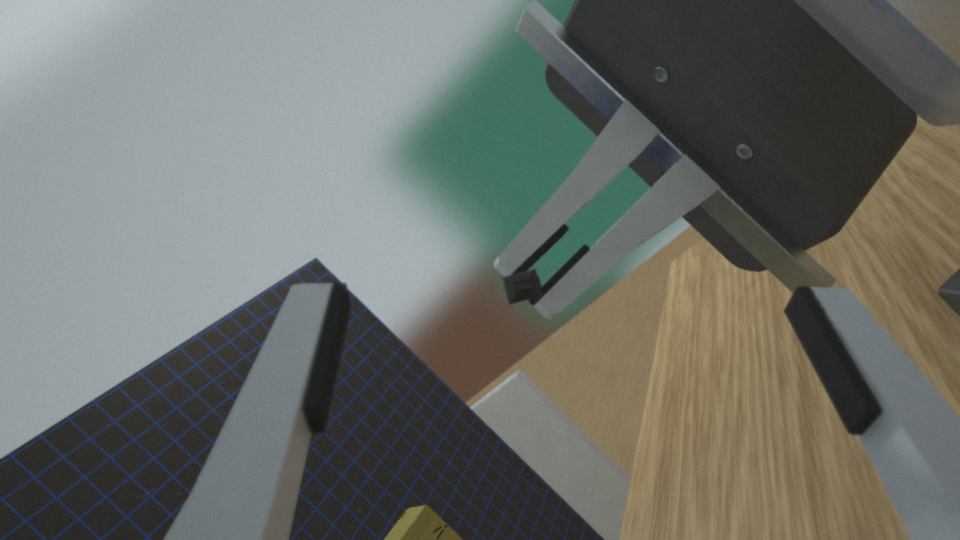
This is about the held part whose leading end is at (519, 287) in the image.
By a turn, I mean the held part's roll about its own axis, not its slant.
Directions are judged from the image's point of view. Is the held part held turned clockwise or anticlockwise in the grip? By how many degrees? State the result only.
30.6 degrees clockwise
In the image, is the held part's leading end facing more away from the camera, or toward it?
toward
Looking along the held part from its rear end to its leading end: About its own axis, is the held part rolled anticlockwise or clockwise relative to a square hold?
anticlockwise
